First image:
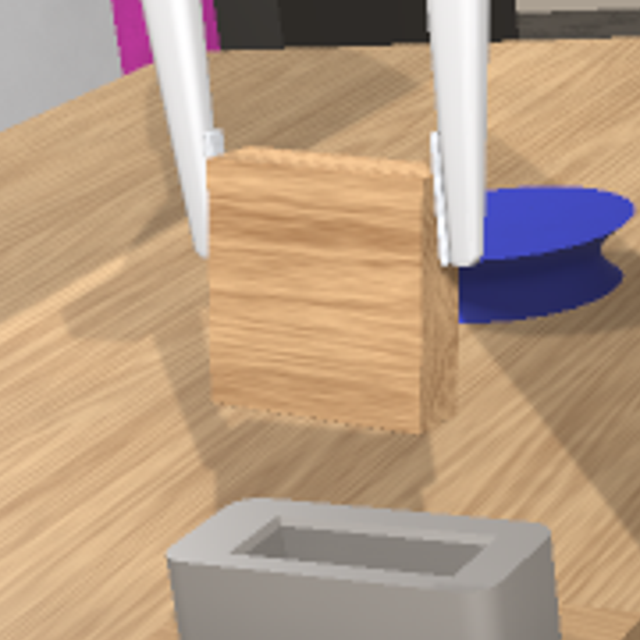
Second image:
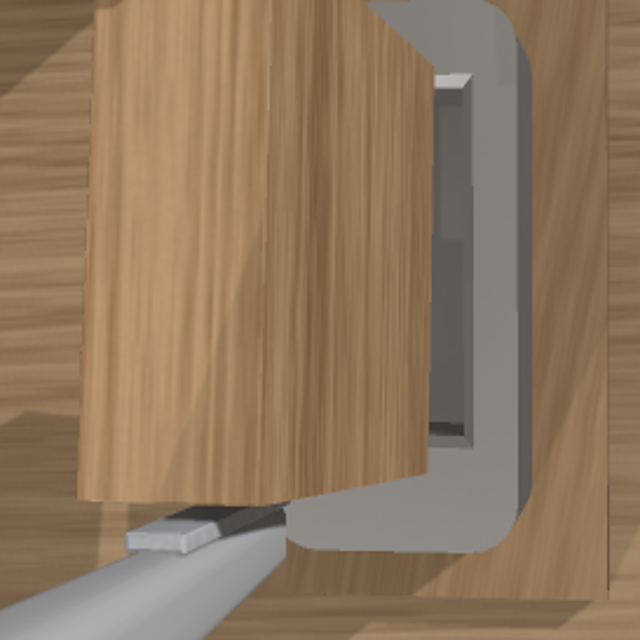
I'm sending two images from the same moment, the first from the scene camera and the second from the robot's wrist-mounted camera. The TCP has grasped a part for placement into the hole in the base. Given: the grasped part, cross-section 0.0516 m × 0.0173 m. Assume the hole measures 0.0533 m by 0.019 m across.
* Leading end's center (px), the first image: [332, 409]
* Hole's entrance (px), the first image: [361, 544]
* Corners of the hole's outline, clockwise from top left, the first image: [238, 551], [280, 518], [487, 538], [448, 573]
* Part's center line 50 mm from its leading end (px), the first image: [332, 180]
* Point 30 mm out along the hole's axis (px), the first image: [344, 418]
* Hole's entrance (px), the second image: [400, 261]
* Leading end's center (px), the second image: [366, 268]
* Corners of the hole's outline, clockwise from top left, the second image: [338, 88], [461, 85], [462, 436], [339, 435]
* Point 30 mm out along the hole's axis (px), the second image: [357, 256]
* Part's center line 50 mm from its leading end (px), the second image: [193, 215]
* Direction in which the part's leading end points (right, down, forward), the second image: [0.23, 0.08, 0.97]
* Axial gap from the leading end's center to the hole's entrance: 32.8 mm
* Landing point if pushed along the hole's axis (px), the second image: [411, 272]
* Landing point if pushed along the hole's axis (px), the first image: [351, 547]
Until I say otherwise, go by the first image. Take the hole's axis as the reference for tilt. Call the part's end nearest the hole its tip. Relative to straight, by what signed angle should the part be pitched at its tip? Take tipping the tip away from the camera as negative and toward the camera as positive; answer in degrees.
-3.0°
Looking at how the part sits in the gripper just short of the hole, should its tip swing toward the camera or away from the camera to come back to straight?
Its tip should swing 3.0° away from the camera.
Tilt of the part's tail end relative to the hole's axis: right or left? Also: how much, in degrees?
Right, 7.2 deg
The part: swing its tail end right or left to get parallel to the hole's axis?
Left
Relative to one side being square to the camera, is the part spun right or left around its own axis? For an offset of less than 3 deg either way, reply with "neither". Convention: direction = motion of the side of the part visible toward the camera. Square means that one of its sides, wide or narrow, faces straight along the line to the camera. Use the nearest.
Left
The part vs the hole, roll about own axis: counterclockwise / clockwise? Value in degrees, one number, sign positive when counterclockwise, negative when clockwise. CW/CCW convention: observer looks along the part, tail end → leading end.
-0.1
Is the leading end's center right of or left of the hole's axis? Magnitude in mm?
Left, 2.3 mm
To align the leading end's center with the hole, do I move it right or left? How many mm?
Right, 2.3 mm
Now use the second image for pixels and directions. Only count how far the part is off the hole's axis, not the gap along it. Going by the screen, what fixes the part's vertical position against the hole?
Bring it higher
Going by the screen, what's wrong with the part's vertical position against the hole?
It's low
